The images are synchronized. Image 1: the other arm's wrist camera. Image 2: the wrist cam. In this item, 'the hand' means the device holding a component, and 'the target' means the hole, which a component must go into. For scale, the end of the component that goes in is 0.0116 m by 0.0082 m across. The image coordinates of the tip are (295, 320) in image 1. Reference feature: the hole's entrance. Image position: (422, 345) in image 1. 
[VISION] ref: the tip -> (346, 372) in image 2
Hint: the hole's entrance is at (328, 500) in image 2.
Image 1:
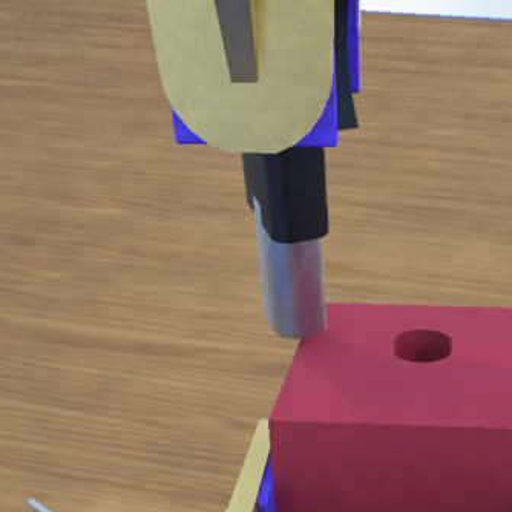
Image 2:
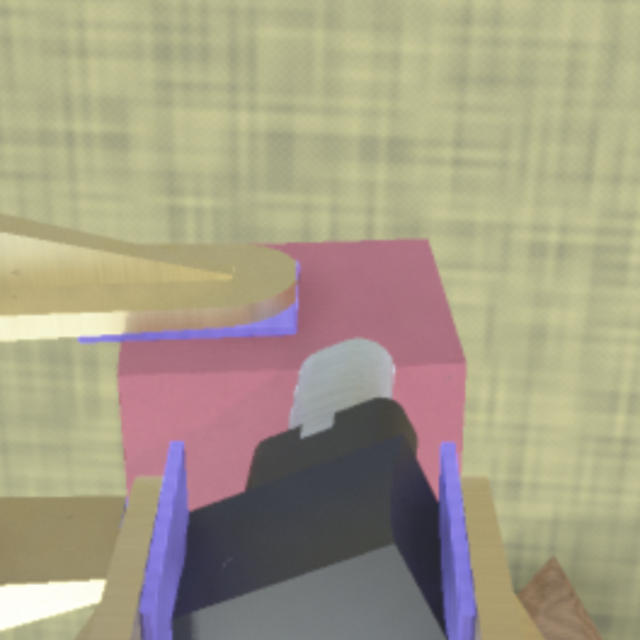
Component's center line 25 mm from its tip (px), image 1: (282, 162)
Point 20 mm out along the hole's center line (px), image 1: (424, 214)
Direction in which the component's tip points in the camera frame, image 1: [0.00, 0.80, 0.60]
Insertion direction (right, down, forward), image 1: [-0.01, 0.88, 0.47]
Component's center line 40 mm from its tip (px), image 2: (315, 573)
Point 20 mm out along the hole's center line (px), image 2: (340, 595)
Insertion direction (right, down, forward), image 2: [-0.05, -0.53, 0.85]
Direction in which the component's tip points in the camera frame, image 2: [0.10, -0.52, 0.85]
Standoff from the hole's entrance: 2.6 mm
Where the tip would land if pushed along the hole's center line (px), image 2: (345, 362)
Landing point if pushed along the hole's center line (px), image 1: (296, 336)

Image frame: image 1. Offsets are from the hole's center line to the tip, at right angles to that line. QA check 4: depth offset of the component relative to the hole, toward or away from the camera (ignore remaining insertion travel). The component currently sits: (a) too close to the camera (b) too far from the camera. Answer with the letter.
b

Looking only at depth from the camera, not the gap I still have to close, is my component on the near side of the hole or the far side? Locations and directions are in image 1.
It's on the far side.

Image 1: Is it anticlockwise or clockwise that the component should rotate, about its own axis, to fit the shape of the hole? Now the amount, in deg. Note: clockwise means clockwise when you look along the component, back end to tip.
Clockwise, 25°

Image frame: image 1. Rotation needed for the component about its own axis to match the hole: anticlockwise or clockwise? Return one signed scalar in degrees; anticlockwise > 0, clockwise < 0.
-25

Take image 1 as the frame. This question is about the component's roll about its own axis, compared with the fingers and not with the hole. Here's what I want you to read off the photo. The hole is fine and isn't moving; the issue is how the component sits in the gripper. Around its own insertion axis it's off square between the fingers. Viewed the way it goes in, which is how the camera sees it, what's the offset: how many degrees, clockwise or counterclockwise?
25 degrees counterclockwise

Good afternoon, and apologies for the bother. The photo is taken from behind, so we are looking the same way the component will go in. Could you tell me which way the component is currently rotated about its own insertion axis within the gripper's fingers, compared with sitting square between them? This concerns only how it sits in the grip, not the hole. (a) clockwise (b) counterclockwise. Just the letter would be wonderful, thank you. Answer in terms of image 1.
b

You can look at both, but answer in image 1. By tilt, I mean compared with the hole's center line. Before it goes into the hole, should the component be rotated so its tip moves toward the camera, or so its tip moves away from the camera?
It should be rotated so its tip moves toward the camera.

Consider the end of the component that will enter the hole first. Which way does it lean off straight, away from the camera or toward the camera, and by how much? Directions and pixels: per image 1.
Away from the camera, 9°

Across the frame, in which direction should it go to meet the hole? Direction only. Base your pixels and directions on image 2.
left

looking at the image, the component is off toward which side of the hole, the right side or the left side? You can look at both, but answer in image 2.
the right side
